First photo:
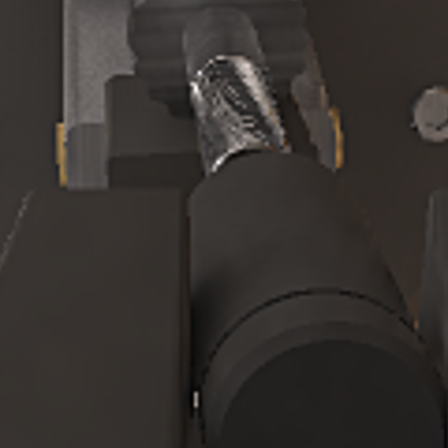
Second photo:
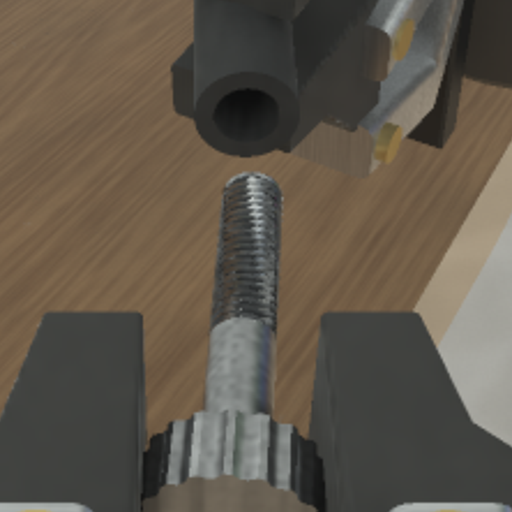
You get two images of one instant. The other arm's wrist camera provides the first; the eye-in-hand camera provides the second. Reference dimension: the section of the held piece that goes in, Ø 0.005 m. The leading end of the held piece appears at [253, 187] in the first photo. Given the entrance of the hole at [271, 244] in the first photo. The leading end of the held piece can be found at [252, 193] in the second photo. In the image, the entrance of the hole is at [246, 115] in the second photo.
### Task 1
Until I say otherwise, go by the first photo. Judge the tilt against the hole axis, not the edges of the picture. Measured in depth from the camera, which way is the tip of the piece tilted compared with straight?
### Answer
Away from the camera
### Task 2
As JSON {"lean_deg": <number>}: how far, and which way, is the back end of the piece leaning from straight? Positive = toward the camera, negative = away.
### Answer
{"lean_deg": 5}
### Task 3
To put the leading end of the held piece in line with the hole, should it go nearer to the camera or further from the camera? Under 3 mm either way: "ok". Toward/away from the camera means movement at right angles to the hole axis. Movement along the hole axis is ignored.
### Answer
ok
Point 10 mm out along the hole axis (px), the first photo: [254, 186]
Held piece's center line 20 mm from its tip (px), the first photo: [227, 73]
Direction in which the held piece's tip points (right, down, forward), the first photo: [0.08, 0.30, -0.95]
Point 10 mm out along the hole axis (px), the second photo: [251, 191]
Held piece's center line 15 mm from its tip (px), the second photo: [243, 331]
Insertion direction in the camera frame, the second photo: [0.00, -0.68, 0.73]
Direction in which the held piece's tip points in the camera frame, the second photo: [0.08, -0.68, 0.73]
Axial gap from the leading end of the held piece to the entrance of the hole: 10.3 mm
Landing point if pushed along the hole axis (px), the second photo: [248, 115]
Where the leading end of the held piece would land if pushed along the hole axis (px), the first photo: [271, 246]
